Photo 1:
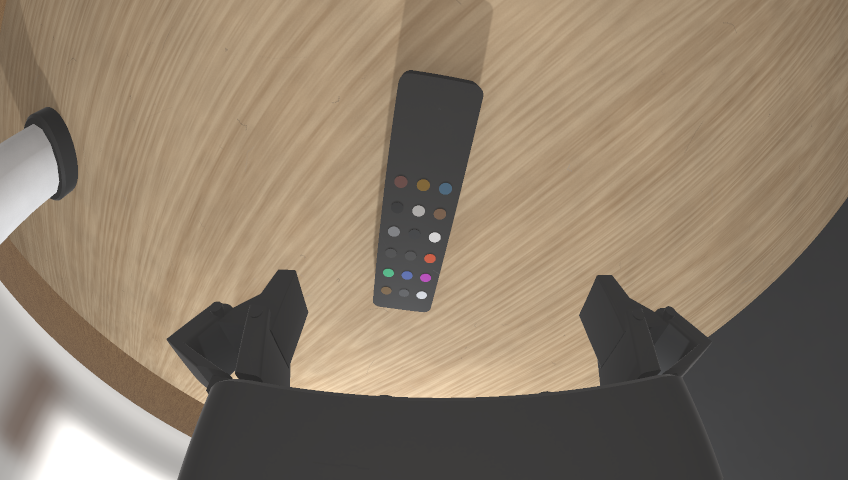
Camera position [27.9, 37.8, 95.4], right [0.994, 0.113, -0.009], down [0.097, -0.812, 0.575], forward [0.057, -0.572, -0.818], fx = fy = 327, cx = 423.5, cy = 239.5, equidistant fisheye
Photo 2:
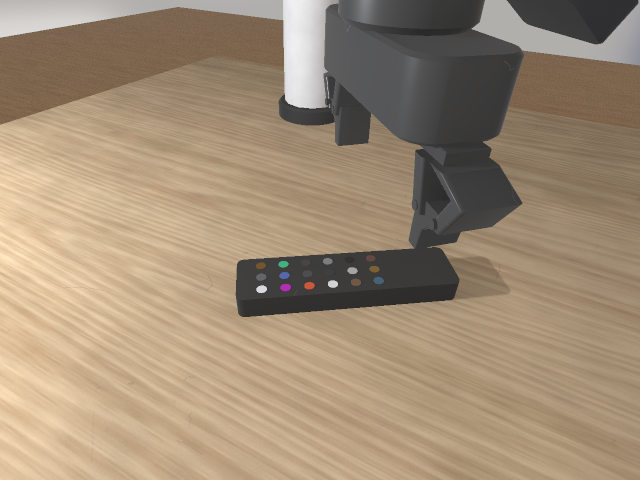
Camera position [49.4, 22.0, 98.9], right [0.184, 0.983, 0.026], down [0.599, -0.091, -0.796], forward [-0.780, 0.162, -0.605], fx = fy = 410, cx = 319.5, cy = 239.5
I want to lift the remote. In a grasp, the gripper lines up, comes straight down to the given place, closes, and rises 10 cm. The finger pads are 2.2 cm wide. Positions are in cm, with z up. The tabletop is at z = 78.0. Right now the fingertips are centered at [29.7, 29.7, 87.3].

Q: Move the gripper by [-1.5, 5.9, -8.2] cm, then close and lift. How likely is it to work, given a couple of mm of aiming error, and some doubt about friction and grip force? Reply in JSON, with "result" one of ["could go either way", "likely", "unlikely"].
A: {"result": "likely"}

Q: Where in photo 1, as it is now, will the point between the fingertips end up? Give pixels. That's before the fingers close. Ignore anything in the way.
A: [426, 83]

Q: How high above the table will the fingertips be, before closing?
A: 1.1 cm
